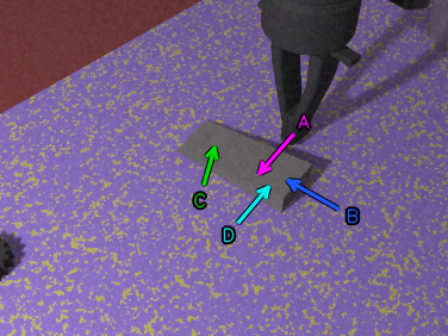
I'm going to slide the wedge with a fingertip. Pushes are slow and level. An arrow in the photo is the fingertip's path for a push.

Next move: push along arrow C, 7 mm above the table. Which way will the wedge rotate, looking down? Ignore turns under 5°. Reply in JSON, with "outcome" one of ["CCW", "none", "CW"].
{"outcome": "CW"}
